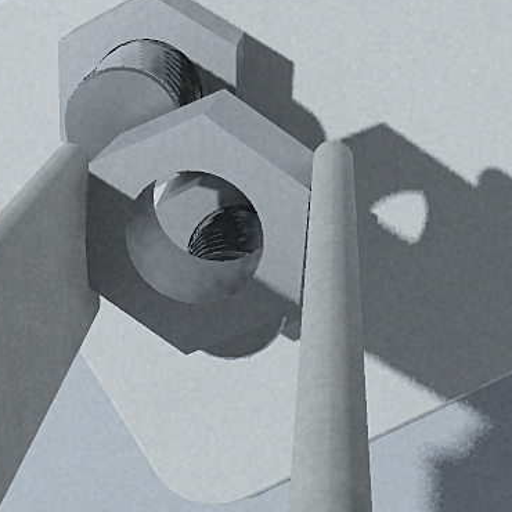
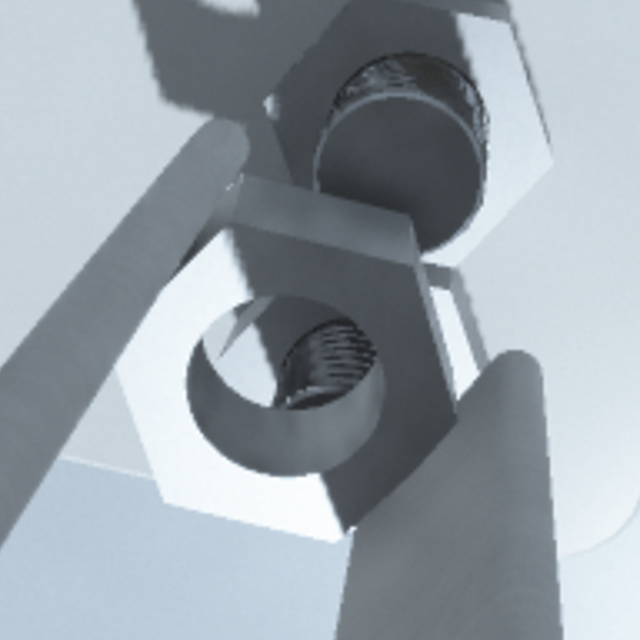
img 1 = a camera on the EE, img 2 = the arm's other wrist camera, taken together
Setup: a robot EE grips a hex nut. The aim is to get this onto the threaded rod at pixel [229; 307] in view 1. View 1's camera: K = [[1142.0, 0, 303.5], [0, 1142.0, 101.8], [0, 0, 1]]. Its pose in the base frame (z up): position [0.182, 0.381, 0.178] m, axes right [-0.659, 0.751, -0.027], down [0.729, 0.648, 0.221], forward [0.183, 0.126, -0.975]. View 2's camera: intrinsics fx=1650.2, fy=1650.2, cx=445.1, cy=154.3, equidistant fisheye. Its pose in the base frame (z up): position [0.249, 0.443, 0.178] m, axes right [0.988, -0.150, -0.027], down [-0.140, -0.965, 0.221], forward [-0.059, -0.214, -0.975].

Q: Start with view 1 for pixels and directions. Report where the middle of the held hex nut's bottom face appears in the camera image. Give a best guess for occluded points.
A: (216, 201)
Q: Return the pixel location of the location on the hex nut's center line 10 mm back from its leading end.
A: (200, 227)
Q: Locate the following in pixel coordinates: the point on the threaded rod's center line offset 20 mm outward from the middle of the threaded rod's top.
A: (214, 375)
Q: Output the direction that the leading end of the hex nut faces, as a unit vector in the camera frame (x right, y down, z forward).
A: [0.11, -0.23, 0.97]
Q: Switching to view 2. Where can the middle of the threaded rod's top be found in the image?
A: (398, 177)
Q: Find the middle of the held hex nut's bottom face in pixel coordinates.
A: (291, 327)
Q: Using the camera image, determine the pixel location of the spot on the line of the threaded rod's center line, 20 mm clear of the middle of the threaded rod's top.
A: (384, 238)
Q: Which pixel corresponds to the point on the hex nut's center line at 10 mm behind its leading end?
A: (286, 371)
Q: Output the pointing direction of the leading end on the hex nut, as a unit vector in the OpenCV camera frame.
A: [-0.05, -0.27, 0.96]
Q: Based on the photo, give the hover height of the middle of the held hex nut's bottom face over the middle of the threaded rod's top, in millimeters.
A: 3.6 mm
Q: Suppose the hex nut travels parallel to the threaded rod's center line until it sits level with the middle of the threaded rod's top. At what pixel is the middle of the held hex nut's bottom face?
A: (296, 314)
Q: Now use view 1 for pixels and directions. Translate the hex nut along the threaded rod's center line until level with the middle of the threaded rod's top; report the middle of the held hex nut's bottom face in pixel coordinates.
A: (219, 192)
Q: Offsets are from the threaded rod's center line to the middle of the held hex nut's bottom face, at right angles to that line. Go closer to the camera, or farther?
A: Farther.
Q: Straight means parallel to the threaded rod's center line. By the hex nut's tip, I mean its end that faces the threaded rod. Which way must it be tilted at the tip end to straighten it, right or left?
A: left
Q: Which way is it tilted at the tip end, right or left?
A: right
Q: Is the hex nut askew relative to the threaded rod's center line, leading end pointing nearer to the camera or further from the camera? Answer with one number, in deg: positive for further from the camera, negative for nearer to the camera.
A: -2
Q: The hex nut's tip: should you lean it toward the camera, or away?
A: away
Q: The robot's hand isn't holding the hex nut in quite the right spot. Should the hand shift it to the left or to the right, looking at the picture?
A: It should shift it to the right.
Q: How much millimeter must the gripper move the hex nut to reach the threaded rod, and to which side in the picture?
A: 5.3 mm to the right
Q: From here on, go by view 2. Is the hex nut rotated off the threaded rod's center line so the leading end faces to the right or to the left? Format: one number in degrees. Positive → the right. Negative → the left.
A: -5
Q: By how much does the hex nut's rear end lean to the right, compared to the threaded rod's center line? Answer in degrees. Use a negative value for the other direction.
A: 5
